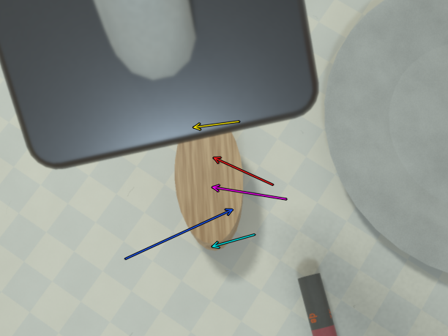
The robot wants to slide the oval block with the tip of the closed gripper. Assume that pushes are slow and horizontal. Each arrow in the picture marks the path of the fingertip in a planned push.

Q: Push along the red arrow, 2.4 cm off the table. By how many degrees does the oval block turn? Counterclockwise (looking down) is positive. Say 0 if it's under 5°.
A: 29
